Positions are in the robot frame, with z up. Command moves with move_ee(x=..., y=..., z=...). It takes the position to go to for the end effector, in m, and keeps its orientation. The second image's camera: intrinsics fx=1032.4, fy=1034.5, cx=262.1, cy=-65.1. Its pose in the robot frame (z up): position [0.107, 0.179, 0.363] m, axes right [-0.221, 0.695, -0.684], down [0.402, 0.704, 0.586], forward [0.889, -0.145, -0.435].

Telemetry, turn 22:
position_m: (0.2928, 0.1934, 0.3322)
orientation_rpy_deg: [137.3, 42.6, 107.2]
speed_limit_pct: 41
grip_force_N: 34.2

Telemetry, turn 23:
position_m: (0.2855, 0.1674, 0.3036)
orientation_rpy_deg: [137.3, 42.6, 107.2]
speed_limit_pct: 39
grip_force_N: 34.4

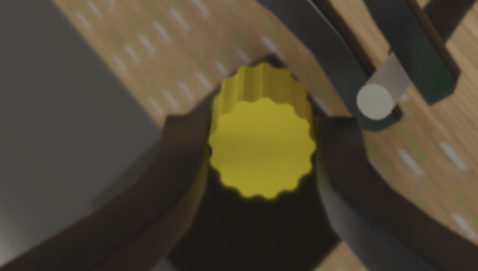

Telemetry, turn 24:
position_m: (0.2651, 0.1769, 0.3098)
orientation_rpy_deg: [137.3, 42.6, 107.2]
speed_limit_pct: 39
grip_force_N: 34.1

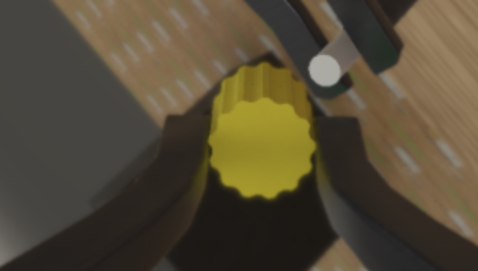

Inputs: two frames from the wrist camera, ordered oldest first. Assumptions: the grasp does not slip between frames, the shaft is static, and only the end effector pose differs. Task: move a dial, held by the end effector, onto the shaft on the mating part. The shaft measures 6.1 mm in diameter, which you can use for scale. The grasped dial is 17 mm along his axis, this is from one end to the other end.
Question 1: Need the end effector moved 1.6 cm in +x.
move_ee(x=0.2811, y=0.1769, z=0.3098)
